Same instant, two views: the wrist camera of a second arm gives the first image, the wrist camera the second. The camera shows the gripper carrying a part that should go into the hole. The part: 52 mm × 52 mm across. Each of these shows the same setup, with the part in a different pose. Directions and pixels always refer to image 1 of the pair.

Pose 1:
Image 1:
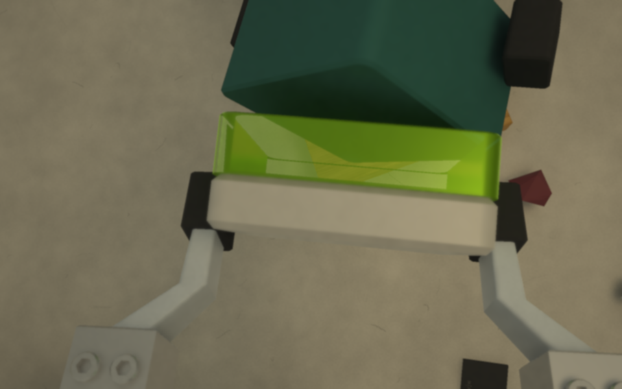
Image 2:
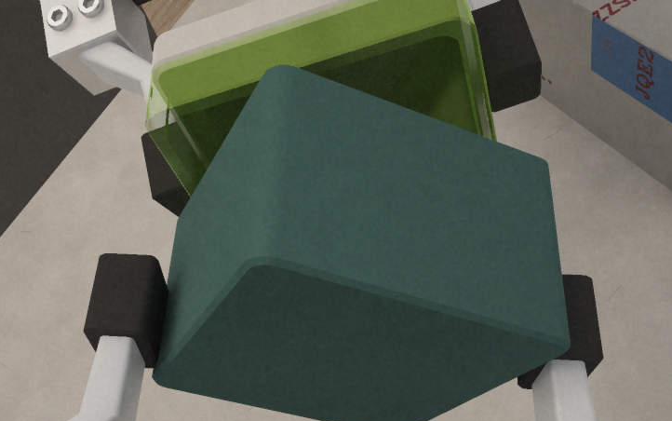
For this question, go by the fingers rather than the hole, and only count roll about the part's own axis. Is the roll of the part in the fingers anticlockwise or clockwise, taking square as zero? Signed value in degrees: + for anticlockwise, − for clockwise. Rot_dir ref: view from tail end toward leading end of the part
-25

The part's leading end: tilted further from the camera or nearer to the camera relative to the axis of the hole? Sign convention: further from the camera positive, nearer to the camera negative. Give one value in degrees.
-6

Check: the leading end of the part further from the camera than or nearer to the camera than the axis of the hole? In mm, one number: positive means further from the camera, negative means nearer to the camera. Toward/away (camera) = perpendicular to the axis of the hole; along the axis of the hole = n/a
-2.3

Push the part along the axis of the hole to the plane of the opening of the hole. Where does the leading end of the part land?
(353, 146)

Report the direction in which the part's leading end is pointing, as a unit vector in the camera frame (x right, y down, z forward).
[-0.25, 0.95, -0.19]

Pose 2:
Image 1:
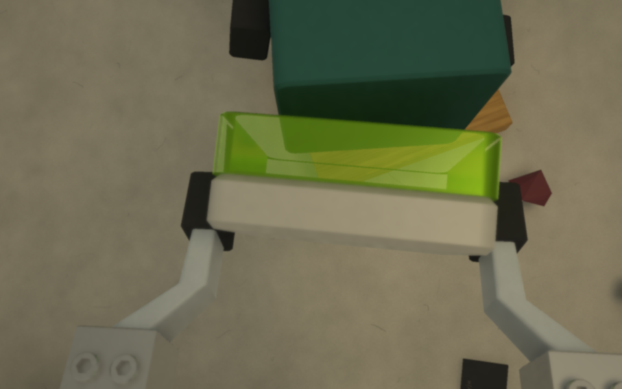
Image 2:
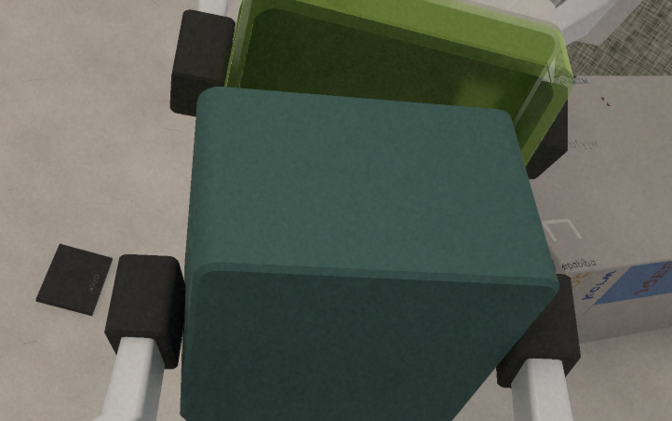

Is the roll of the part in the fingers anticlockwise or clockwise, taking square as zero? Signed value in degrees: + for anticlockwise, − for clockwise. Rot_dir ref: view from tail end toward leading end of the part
-10

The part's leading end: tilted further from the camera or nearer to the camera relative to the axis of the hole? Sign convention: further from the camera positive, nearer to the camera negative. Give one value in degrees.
-6

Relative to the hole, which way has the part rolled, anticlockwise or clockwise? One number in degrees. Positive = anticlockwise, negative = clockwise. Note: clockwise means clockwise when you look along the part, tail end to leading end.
4

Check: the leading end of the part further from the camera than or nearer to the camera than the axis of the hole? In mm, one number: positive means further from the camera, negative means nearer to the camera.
3.5

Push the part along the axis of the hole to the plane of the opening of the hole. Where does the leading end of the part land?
(377, 153)

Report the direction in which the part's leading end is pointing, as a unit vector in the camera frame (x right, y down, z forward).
[0.06, 0.98, -0.21]

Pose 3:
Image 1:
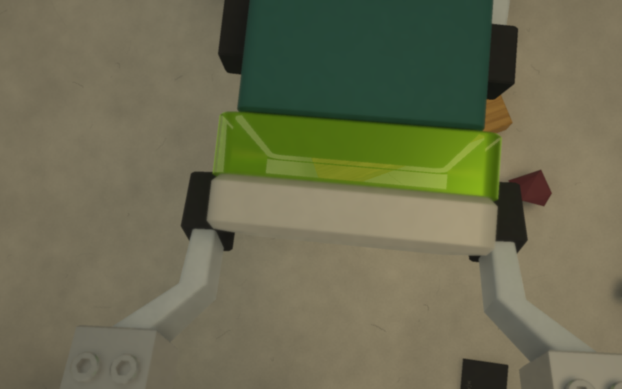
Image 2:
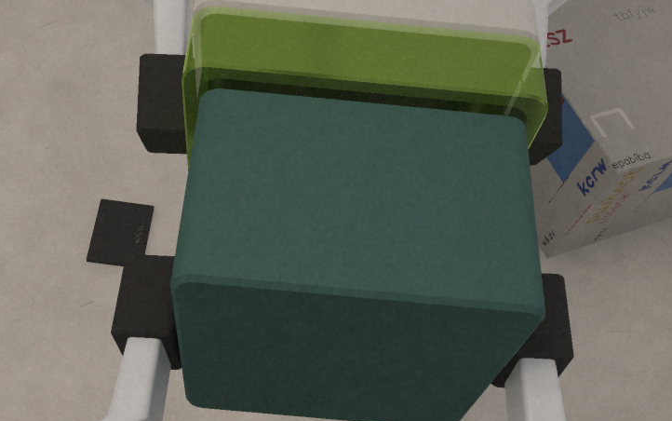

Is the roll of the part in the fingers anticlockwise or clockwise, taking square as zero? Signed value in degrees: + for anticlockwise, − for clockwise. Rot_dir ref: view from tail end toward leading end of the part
-5

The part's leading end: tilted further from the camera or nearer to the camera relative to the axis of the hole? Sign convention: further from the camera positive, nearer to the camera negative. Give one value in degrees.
0

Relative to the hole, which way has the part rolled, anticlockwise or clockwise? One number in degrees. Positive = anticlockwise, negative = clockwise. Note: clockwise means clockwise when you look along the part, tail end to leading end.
0

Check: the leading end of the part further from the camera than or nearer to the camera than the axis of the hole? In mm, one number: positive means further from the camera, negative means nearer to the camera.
-0.2

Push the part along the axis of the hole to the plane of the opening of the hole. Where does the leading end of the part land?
(356, 148)

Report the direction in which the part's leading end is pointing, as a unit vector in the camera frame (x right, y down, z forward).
[-0.10, 0.99, -0.10]

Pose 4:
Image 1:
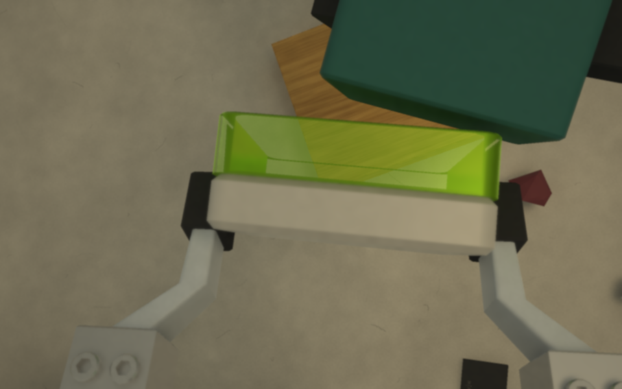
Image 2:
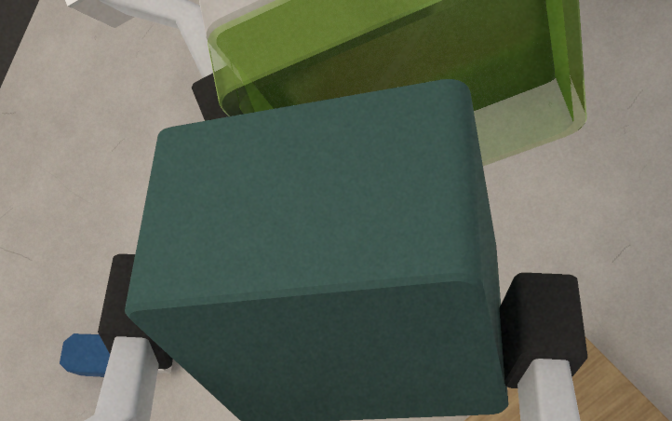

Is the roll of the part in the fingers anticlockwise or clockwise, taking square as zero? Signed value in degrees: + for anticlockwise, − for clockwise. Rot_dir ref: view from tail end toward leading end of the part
17

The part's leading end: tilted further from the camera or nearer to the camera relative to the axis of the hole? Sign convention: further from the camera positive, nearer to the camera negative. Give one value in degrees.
12

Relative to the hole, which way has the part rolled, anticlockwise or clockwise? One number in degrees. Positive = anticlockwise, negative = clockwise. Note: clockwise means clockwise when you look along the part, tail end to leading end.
-5

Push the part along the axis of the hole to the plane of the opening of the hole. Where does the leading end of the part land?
(430, 154)

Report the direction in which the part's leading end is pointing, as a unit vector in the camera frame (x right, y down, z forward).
[-0.27, 0.95, 0.13]

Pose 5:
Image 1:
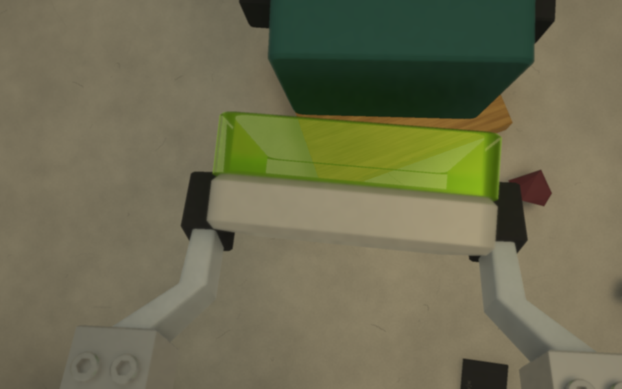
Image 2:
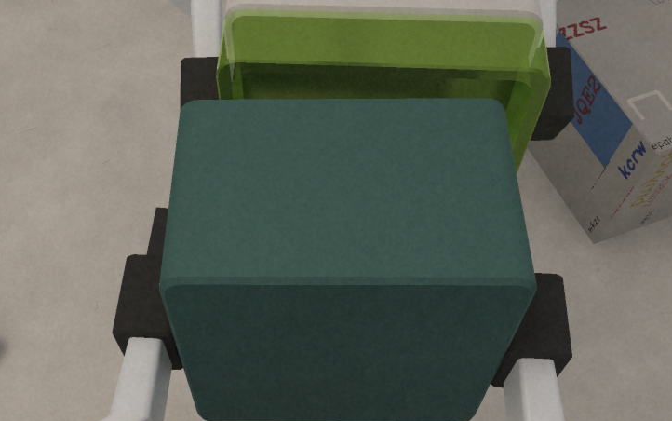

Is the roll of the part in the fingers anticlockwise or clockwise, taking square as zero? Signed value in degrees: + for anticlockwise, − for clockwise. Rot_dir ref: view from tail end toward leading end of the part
0

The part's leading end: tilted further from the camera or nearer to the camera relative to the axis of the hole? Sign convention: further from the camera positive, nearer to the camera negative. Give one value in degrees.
2

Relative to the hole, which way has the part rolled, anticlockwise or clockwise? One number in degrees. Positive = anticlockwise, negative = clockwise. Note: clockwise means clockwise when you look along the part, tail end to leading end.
0

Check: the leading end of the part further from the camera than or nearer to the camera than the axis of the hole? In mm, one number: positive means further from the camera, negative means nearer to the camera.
-7.6

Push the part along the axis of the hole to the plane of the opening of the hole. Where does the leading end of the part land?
(385, 145)

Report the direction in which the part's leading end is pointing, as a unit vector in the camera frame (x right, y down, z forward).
[-0.04, 1.00, -0.07]

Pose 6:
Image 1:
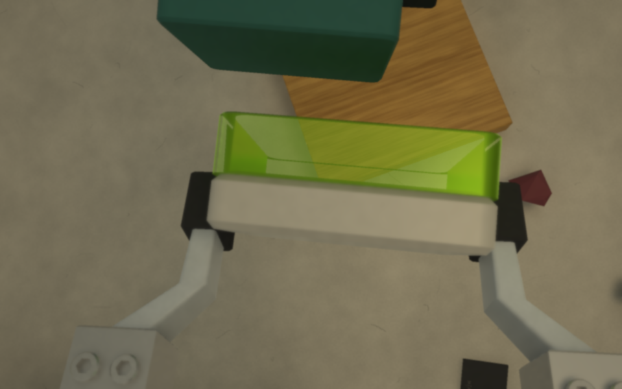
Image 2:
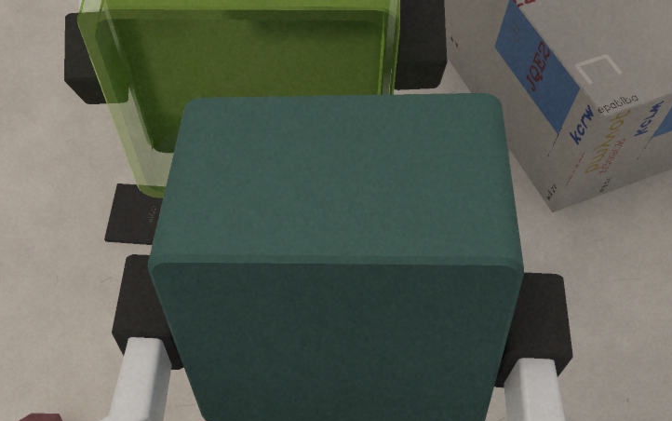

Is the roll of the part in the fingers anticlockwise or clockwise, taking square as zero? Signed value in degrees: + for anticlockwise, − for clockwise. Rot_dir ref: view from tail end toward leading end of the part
4

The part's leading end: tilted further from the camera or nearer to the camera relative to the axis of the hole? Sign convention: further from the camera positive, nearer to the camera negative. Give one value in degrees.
8

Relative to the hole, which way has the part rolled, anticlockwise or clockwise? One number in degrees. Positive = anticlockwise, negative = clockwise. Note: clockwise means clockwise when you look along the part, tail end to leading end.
2

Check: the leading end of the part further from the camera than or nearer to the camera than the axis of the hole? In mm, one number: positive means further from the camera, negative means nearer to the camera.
-0.6

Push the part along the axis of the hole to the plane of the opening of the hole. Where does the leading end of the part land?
(277, 140)

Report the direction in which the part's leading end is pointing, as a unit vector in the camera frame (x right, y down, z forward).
[-0.09, 1.00, 0.03]
